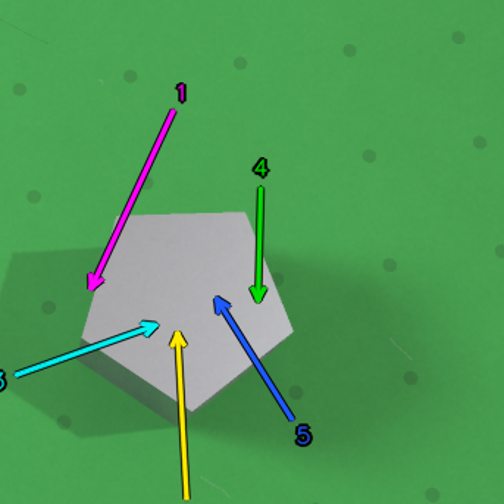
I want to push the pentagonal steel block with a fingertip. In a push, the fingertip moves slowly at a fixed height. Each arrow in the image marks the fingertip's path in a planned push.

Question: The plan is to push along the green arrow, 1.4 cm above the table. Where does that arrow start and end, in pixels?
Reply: From (260, 188) to (258, 300)

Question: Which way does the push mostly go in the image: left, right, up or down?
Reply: down

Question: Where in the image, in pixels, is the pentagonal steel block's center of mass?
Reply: (178, 313)

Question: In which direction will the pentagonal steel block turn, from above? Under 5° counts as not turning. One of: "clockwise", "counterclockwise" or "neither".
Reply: clockwise
